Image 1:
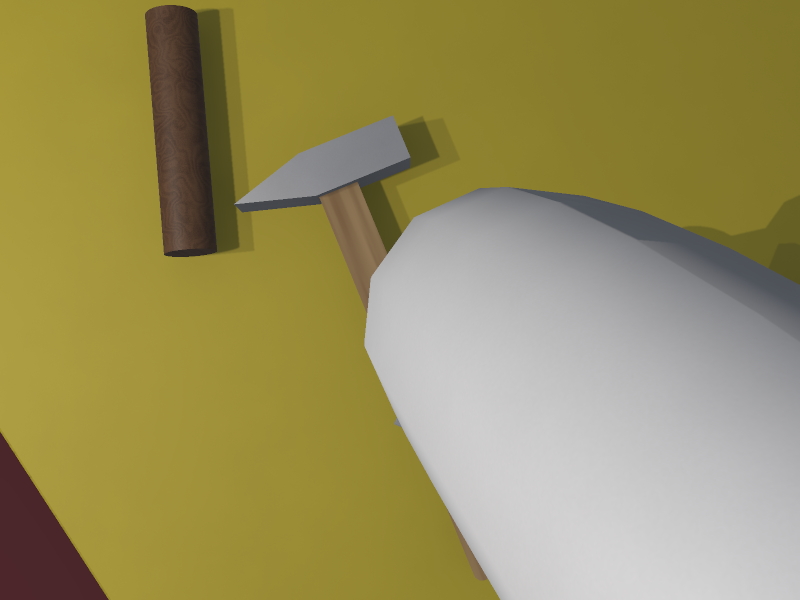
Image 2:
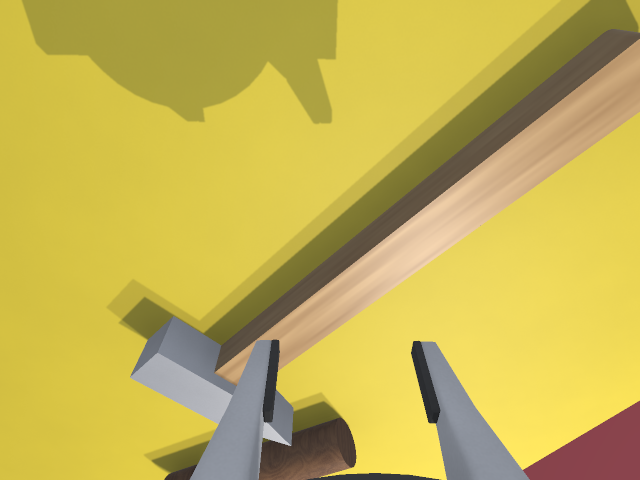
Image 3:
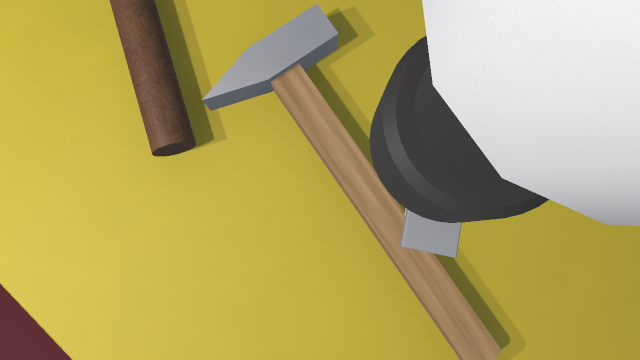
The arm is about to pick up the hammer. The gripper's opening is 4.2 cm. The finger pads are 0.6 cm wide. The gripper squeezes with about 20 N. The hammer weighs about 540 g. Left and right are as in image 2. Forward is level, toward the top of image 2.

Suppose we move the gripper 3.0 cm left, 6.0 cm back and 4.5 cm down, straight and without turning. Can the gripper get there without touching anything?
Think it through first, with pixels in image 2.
Path of the gripper's tip: (345, 345) to (275, 362)
Height above the table: 8.0 cm to 3.6 cm
Nothing is in the way.
Answer: Yes.
